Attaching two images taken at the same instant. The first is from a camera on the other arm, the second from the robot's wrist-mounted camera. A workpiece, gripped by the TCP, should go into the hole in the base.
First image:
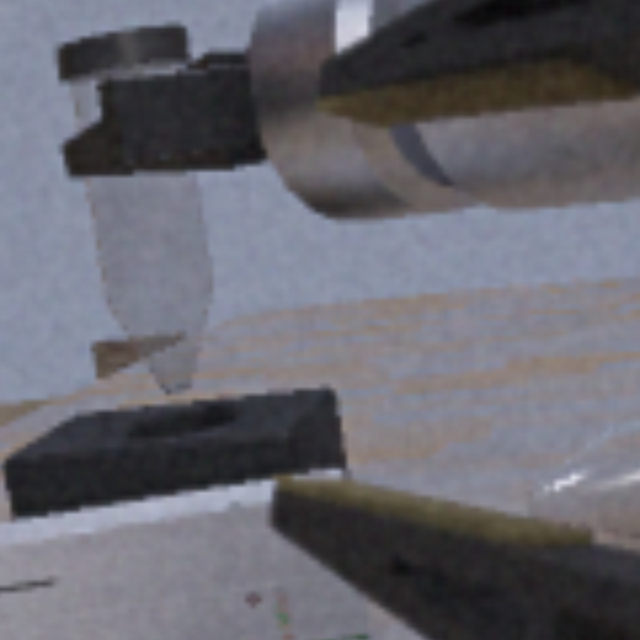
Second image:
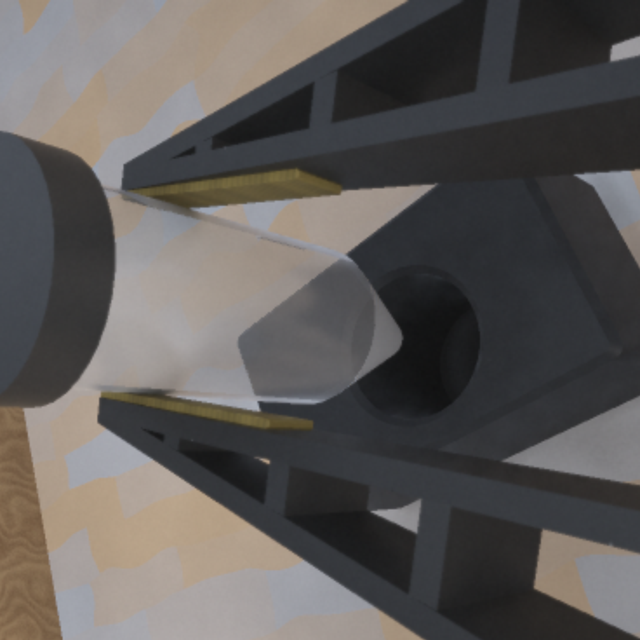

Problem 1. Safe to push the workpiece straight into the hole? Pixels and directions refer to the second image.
Yes. It's lined up and straight, so push it straight in.
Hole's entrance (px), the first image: (179, 422)
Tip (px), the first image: (177, 390)
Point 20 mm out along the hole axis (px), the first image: (166, 346)
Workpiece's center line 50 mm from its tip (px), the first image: (144, 197)
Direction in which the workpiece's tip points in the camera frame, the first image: [0.13, 0.95, 0.27]
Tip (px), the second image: (387, 339)
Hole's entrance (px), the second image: (407, 345)
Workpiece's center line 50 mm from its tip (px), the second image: (210, 309)
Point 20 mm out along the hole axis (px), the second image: (351, 336)
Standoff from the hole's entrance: 8.5 mm
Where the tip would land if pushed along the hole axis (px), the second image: (409, 343)
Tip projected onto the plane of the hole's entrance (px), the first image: (182, 422)
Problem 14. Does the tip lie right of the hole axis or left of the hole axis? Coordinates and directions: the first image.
Right
